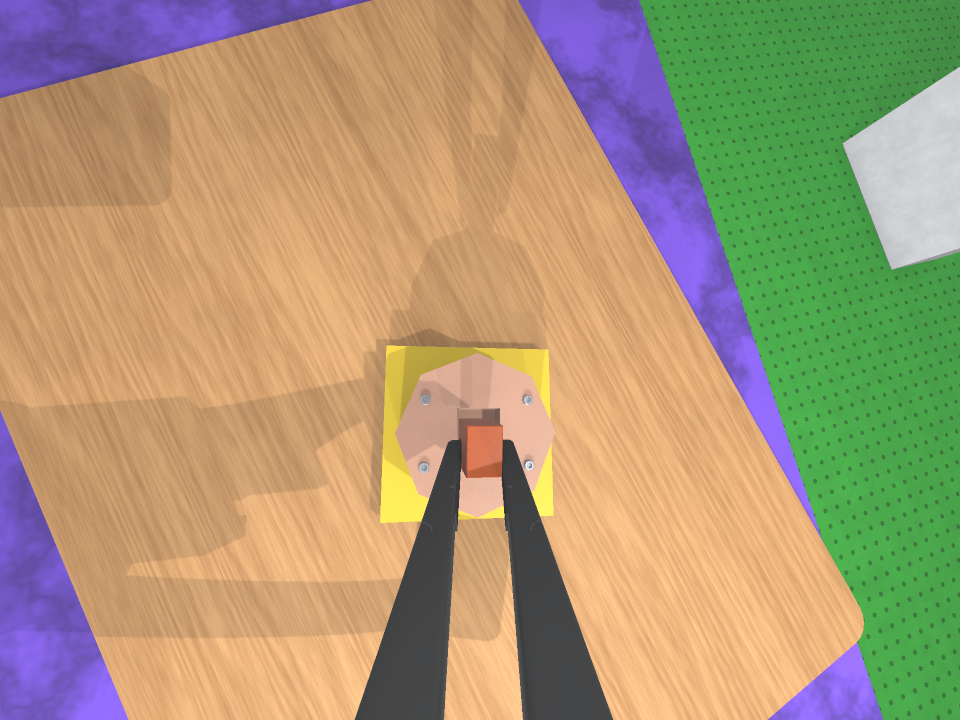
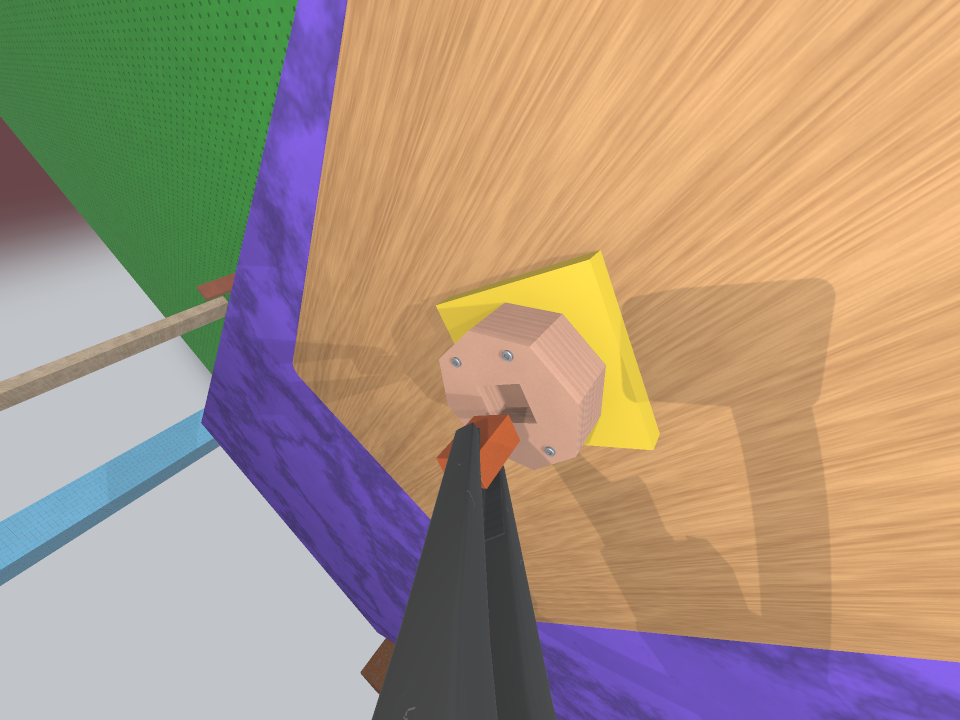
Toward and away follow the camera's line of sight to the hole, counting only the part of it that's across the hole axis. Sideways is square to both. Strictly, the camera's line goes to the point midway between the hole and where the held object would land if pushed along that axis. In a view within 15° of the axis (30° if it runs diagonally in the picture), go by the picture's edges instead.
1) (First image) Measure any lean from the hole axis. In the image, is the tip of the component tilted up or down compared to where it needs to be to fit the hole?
up
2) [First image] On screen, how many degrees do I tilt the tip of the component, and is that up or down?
5°, down
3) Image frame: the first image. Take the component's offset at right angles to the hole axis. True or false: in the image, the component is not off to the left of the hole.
False
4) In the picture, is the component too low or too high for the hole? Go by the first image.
It's too low in the picture.
